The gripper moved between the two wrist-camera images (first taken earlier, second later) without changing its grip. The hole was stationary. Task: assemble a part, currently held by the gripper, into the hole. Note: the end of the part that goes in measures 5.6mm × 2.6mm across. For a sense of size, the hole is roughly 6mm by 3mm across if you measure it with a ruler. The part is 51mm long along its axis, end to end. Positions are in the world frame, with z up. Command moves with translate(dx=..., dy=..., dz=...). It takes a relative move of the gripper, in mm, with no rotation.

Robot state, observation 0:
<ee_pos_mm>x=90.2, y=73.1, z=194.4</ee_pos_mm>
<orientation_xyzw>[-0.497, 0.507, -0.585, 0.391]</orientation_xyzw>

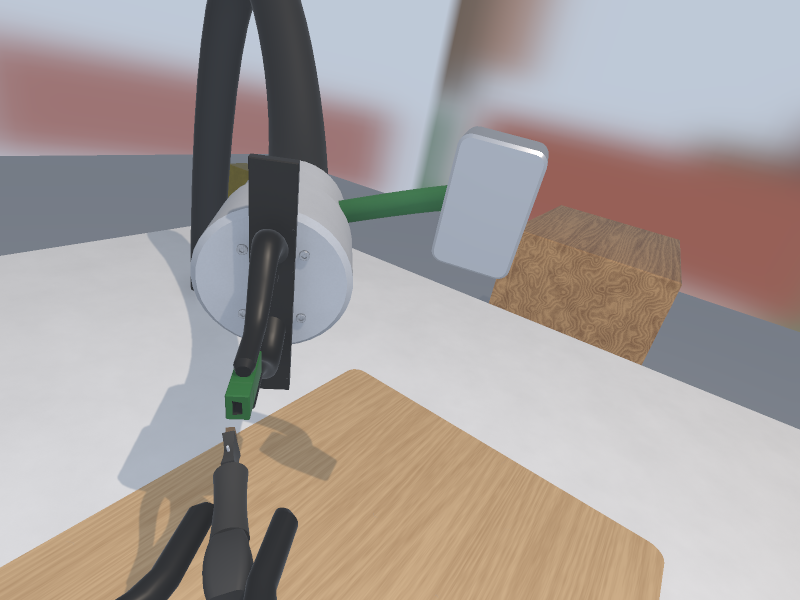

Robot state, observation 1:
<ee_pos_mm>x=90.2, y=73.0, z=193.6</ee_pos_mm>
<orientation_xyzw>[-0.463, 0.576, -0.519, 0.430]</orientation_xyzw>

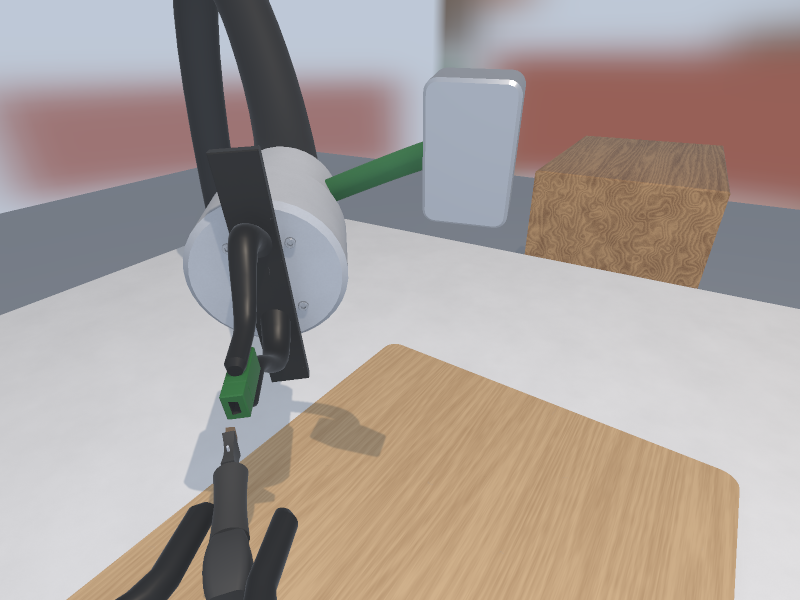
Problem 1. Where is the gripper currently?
x=90.2, y=73.0, z=193.6
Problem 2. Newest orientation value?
[-0.463, 0.576, -0.519, 0.430]
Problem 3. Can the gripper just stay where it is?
translate(dx=0.0, dy=0.0, dz=0.0)
